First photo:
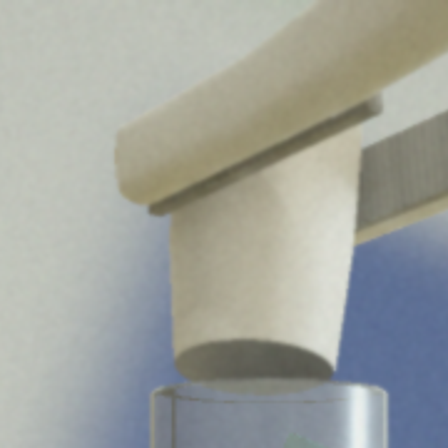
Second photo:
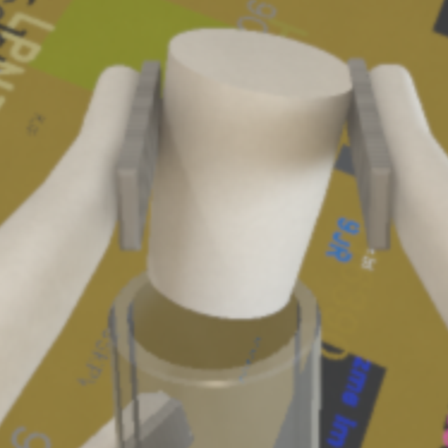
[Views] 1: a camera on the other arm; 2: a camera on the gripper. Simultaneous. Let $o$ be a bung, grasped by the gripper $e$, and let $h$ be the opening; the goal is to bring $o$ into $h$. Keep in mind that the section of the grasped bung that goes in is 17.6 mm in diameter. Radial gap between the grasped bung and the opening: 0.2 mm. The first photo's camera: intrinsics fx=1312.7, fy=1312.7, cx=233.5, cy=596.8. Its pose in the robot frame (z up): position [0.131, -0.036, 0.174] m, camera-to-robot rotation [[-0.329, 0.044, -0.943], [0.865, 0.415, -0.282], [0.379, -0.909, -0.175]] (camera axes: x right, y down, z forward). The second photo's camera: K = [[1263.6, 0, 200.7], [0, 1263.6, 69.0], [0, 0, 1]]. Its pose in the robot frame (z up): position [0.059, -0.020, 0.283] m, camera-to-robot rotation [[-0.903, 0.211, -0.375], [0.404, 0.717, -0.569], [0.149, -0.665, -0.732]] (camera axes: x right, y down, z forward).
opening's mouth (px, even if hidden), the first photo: (268, 392)
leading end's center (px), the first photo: (254, 368)
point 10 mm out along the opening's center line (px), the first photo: (268, 283)
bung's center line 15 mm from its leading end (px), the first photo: (262, 220)
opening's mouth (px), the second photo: (214, 312)
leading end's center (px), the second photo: (218, 279)
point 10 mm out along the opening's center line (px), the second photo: (212, 231)
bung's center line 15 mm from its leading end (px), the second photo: (245, 148)
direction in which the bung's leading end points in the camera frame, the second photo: [-0.17, 0.93, 0.33]
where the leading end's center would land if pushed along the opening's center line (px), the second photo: (219, 298)
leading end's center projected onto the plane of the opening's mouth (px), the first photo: (253, 394)
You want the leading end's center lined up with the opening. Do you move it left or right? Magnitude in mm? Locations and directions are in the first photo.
1.4 mm right
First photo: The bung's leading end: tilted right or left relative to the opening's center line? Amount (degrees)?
3 deg left
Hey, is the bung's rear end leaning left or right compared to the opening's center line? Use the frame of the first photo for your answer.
right
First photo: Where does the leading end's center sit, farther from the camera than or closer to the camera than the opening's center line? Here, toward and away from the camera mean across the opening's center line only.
farther
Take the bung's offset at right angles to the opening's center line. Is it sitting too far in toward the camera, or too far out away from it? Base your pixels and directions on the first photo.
Too far out away from it
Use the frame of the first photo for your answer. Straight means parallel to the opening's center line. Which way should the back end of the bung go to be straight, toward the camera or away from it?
Toward the camera, by 13°.
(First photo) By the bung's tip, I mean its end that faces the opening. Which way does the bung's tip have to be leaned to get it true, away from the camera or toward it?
Away
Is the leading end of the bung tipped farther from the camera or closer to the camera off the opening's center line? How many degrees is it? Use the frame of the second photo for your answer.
7 deg closer
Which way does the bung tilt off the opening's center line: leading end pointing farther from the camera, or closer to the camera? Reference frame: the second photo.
closer
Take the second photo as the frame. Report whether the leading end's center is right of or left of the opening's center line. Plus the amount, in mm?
0.6 mm right
